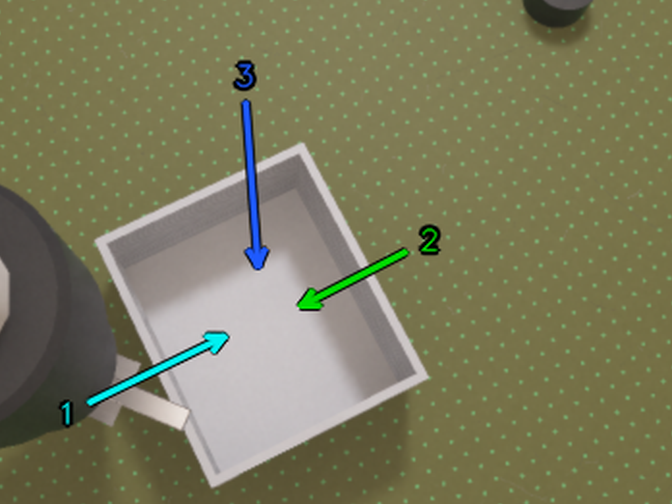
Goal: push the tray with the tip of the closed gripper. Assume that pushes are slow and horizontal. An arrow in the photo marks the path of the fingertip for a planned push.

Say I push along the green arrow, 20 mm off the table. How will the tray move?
It slides along with almost no turn.
